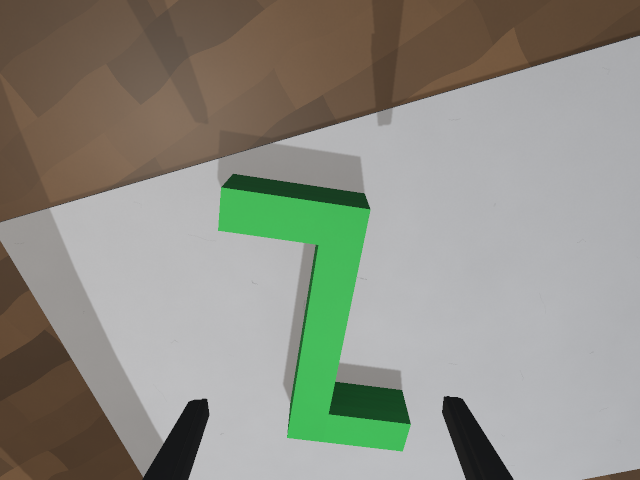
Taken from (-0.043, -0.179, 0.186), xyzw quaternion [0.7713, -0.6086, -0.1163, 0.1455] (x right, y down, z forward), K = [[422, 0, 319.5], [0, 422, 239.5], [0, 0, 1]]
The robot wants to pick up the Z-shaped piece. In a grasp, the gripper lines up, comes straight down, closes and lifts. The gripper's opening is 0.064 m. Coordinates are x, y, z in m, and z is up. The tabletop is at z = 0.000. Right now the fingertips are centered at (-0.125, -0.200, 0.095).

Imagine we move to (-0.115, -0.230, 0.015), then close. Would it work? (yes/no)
no

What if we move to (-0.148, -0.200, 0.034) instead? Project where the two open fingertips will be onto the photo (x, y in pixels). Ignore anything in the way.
(236, 344) and (386, 342)

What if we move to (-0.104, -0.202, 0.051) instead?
(254, 271) and (435, 269)
